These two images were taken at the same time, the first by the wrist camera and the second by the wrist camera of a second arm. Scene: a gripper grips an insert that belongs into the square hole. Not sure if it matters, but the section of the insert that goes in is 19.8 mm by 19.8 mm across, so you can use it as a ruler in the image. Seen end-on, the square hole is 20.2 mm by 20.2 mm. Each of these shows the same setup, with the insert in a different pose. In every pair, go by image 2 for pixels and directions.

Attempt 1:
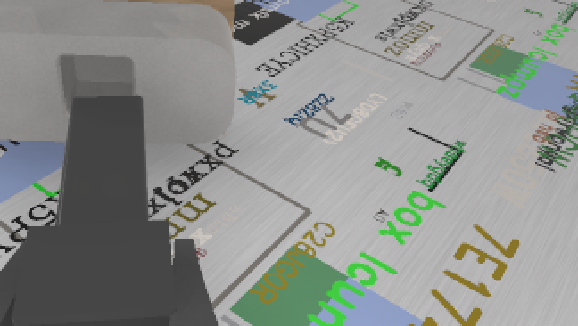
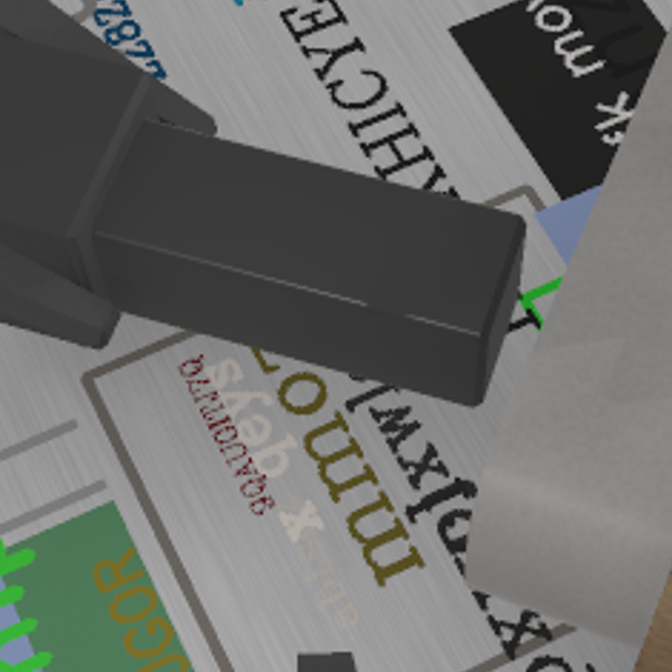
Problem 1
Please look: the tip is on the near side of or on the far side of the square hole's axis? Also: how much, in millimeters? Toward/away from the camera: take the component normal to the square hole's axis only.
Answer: Far side, 3.3 mm
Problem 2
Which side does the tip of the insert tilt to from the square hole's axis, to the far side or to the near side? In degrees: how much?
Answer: Far side, 3°
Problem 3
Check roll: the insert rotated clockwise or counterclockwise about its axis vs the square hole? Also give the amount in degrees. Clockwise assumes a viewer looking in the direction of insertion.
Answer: 0°
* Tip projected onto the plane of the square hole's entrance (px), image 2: (564, 335)

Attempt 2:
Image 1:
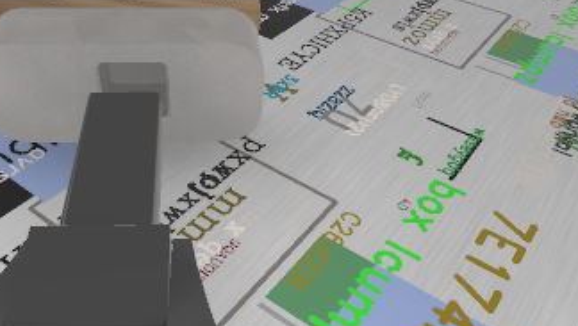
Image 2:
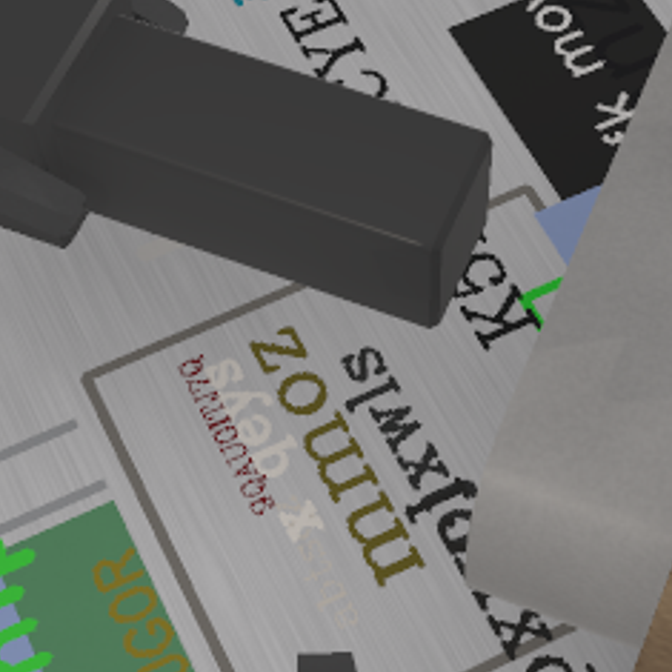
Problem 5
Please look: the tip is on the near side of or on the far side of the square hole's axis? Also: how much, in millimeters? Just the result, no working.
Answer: Near side, 1.1 mm
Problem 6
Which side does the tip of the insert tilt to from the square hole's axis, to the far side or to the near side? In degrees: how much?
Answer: 0°
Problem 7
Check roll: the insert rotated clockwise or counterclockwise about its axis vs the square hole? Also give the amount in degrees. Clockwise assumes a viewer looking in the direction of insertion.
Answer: 0°
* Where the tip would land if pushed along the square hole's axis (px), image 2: (582, 273)

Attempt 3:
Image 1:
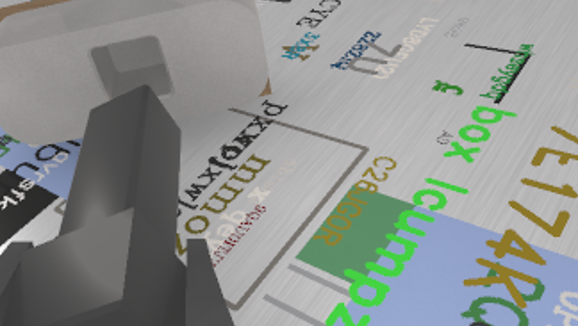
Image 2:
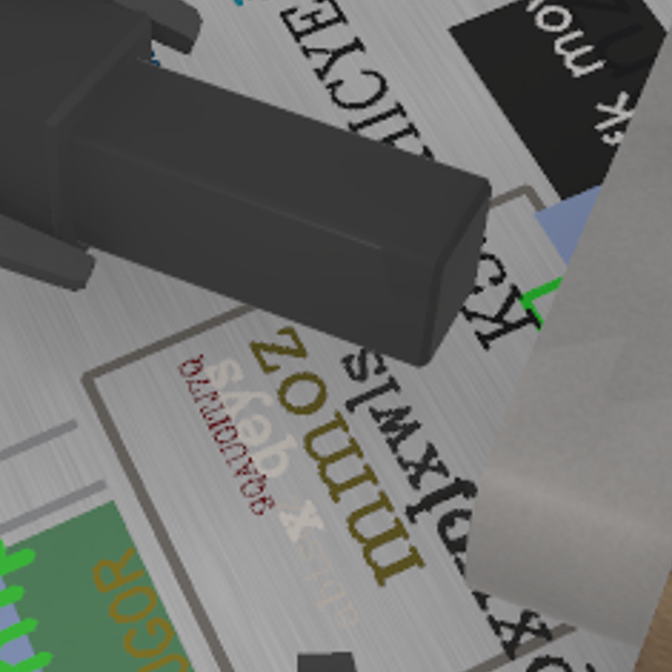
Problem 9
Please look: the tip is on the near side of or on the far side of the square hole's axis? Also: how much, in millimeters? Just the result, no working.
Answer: Far side, 5.1 mm
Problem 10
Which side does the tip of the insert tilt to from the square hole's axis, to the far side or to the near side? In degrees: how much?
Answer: Near side, 1°
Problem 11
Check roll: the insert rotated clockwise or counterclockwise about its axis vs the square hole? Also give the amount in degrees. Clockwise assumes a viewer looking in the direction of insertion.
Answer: Counterclockwise, 15°
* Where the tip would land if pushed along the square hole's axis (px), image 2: (573, 314)

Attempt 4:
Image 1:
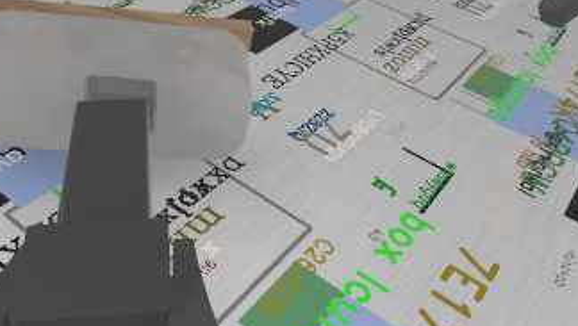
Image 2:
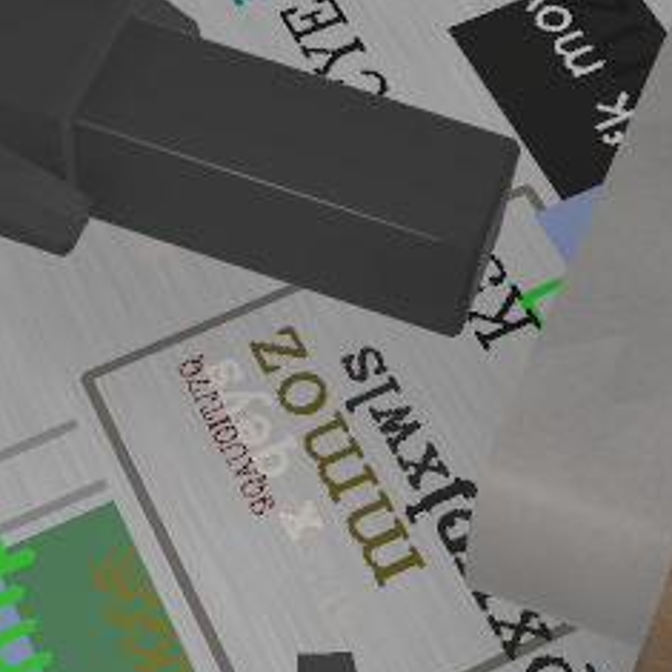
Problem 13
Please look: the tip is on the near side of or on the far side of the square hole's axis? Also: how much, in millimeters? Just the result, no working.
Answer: Near side, 1.2 mm
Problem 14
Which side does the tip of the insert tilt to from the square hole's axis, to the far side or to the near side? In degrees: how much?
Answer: Far side, 6°
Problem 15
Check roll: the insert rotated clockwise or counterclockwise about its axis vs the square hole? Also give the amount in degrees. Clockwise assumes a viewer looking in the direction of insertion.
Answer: Counterclockwise, 6°
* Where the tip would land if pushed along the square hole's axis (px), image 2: (582, 272)

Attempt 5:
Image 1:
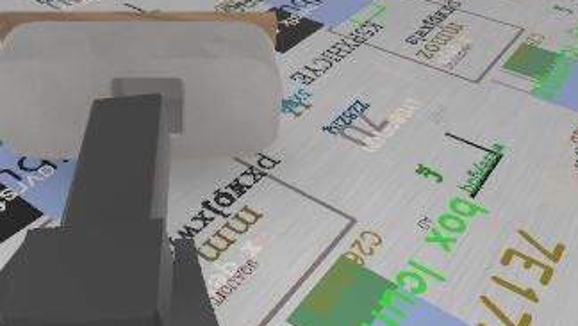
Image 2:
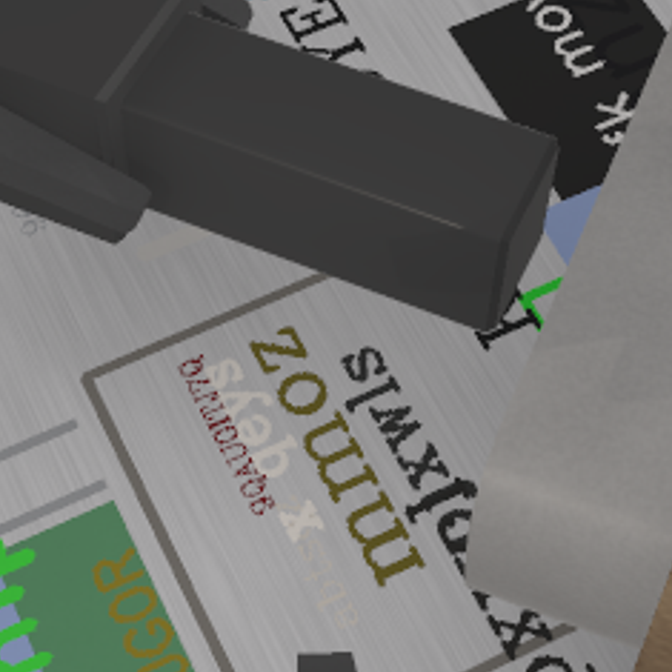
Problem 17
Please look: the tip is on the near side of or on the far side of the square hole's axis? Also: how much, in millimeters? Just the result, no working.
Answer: Far side, 1.4 mm
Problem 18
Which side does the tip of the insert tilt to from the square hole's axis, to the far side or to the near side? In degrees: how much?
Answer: 0°
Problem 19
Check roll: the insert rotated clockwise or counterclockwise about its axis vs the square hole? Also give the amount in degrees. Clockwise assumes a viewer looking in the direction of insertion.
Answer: Counterclockwise, 7°
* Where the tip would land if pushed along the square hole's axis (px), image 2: (589, 259)
